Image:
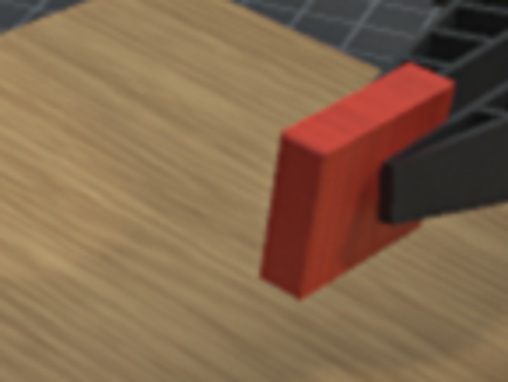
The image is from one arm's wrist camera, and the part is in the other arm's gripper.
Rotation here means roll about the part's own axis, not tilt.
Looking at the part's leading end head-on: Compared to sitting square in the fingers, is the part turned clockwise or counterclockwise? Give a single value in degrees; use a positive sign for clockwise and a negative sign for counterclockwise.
13

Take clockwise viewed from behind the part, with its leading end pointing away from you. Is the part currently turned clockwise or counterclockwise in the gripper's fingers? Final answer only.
counterclockwise

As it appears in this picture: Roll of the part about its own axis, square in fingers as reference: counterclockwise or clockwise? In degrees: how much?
clockwise, 13°

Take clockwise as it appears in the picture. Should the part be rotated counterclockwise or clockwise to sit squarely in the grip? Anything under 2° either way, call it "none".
counterclockwise
